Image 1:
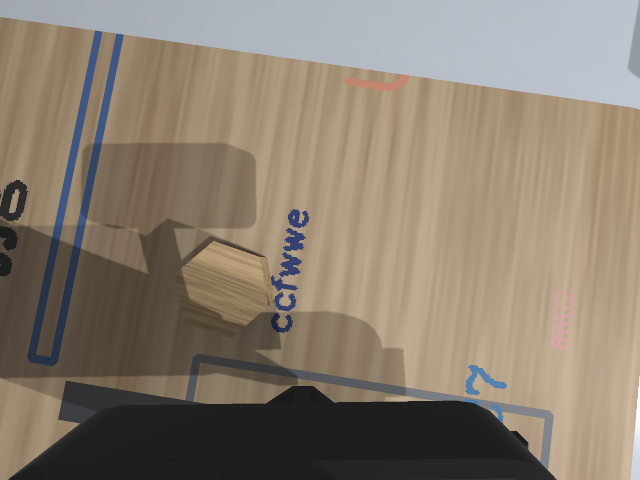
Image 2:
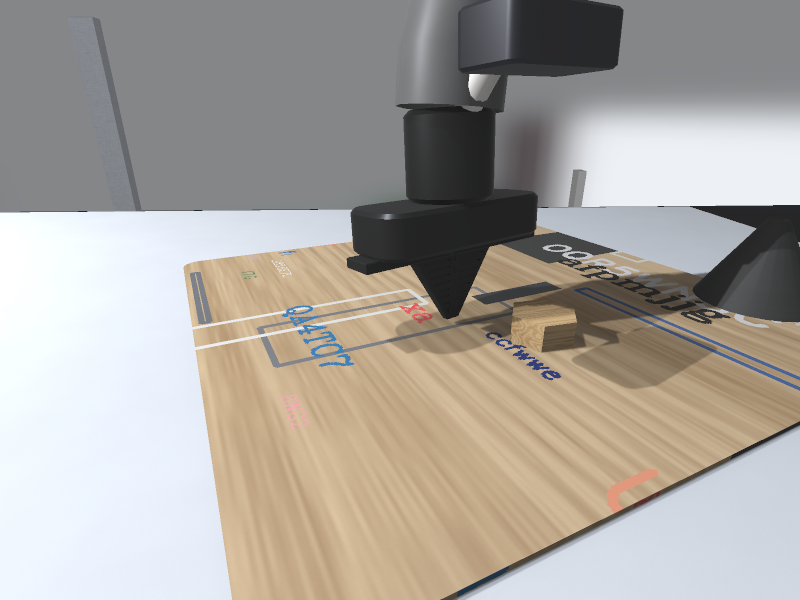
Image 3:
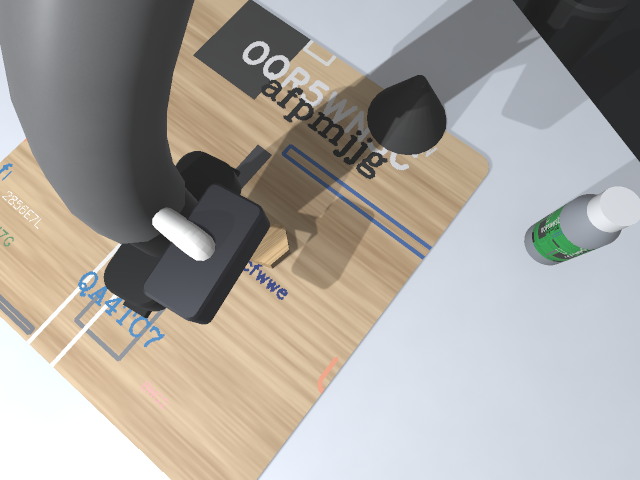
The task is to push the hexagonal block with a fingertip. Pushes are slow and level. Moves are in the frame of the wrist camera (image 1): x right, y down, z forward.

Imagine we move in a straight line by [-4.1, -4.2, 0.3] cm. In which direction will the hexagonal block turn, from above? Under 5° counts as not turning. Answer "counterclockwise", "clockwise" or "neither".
clockwise
